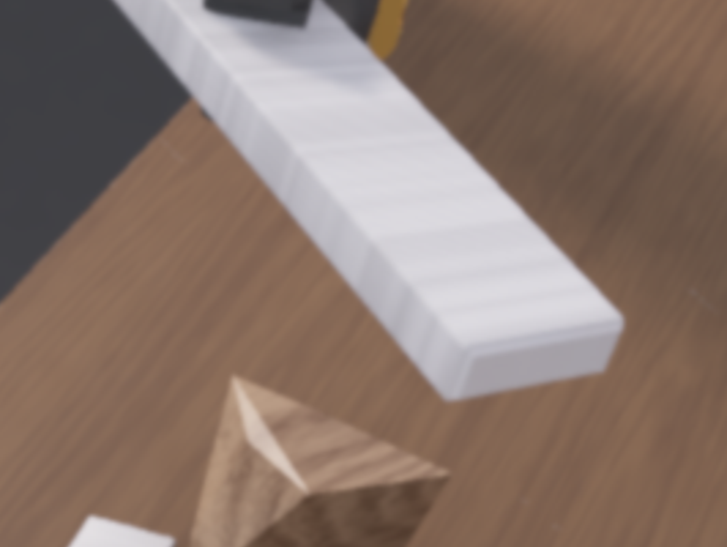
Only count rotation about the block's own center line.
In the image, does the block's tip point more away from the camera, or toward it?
toward

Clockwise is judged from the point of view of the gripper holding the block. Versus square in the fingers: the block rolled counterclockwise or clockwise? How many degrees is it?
counterclockwise, 12°
